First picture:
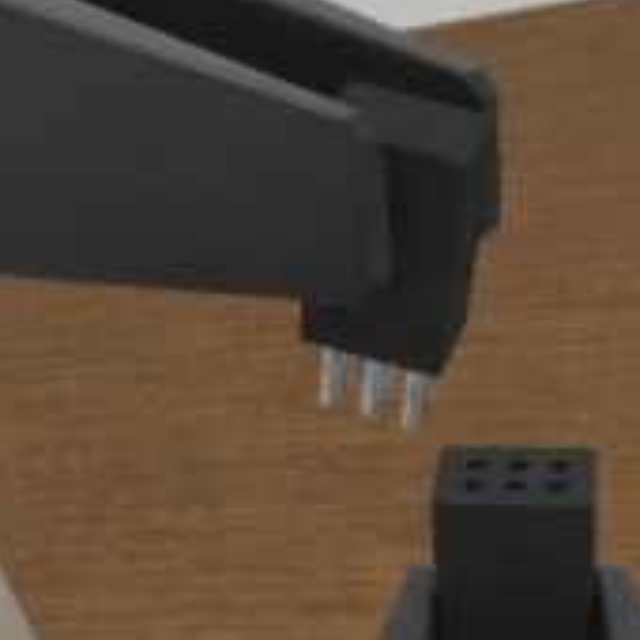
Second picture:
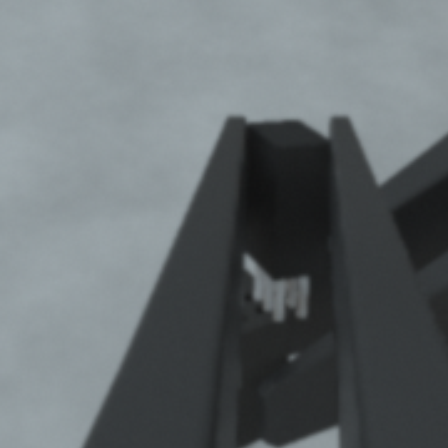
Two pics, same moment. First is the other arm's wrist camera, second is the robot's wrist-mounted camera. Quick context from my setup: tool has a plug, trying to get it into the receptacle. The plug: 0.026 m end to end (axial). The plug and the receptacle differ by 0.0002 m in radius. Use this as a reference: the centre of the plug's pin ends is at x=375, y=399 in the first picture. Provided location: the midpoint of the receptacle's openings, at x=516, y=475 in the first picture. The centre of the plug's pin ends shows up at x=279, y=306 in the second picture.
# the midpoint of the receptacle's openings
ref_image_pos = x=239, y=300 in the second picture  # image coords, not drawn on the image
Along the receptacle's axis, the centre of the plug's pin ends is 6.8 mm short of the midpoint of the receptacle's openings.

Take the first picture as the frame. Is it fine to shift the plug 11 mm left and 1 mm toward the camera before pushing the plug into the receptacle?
Not yet. That move goes the wrong way. Tilt the plug's rear end 8.8° left and 11.5° away from the camera, pivoting on its tip. Turn it 9.8° counterclockwise, as seen from its rear end. Move the plug 11 mm right and 1 mm toward the camera. Then slide it straight in.
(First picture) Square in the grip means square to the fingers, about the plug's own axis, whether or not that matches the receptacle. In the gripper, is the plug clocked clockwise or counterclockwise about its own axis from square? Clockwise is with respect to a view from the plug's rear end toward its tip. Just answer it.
counterclockwise
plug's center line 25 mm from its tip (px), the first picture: x=408, y=127
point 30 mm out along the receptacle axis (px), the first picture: x=511, y=124
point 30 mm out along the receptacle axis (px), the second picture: x=234, y=128
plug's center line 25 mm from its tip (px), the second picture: x=289, y=135
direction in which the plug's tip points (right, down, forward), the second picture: [-0.06, 0.96, 0.27]
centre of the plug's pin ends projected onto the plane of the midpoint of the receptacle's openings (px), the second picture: x=280, y=344
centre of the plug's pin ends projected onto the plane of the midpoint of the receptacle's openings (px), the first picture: x=380, y=472
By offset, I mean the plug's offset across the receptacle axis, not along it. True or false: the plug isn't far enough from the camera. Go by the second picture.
True
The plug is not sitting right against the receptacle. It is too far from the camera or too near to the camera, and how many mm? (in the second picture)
Too near to the camera, by 10 mm.
